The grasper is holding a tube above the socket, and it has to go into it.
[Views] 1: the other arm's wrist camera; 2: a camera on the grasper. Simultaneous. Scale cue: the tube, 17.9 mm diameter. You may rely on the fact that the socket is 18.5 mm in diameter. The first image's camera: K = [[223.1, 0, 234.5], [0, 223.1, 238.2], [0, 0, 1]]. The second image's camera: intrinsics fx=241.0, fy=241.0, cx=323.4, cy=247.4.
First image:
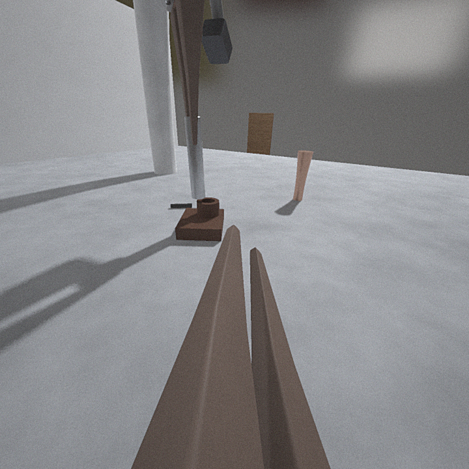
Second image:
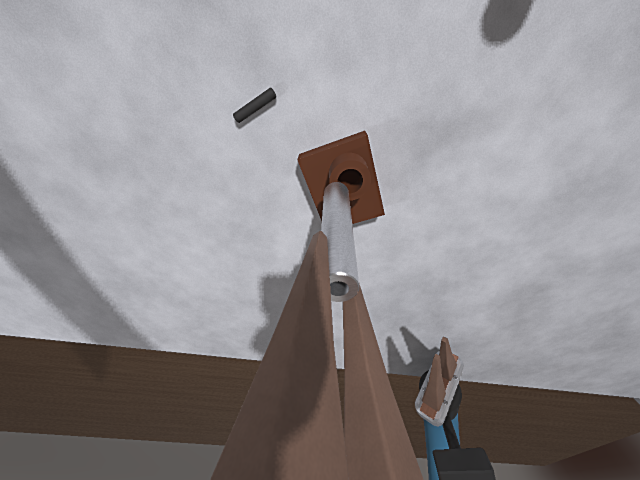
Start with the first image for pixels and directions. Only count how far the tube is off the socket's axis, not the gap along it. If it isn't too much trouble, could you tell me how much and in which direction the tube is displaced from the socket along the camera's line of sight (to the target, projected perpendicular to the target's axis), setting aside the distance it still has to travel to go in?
1.8 mm toward the camera

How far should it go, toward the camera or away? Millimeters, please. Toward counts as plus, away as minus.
-1.8 mm

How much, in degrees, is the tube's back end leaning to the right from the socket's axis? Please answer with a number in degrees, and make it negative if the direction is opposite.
-2

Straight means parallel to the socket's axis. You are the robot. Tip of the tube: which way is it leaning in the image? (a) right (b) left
a
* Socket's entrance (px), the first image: (208, 200)
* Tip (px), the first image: (198, 197)
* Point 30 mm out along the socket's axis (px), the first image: (207, 177)
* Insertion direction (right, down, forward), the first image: [-0.03, 0.88, 0.47]
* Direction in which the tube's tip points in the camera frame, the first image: [0.00, 0.88, 0.48]
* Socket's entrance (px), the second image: (350, 181)
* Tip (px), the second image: (336, 193)
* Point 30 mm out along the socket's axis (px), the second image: (353, 199)
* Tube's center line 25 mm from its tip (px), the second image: (336, 210)
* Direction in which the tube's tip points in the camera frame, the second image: [0.03, -0.61, 0.79]
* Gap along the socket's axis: 5.7 mm
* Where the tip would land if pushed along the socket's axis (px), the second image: (336, 190)
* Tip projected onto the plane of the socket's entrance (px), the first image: (198, 201)

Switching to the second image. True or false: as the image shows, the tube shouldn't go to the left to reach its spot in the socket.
True

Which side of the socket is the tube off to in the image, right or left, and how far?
Left, 11.1 mm

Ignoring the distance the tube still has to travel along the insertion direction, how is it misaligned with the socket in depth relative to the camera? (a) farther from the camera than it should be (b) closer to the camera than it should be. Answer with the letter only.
a
